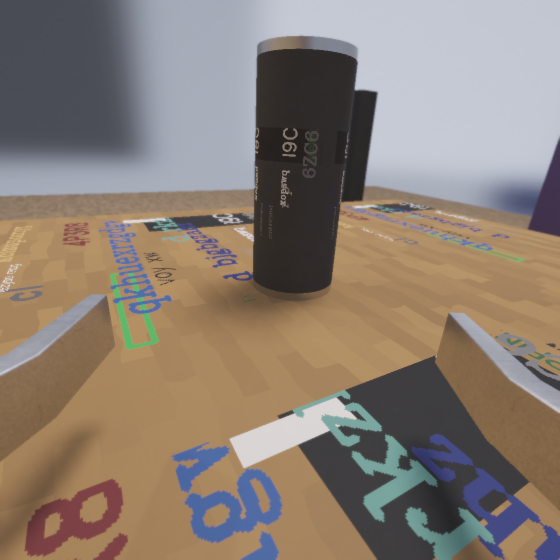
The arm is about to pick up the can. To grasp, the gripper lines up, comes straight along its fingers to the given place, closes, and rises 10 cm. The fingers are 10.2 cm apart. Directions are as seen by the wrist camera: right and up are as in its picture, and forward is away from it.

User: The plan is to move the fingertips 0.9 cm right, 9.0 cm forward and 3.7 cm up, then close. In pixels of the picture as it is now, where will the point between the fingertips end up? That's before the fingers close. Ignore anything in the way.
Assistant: (292, 242)

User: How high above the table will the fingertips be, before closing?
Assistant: 3.6 cm

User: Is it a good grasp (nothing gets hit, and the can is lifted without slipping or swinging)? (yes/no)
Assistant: no

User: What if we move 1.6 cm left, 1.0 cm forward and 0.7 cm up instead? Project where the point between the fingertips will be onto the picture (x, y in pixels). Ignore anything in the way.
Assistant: (230, 306)

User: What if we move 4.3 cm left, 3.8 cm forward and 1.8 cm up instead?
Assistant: (176, 273)
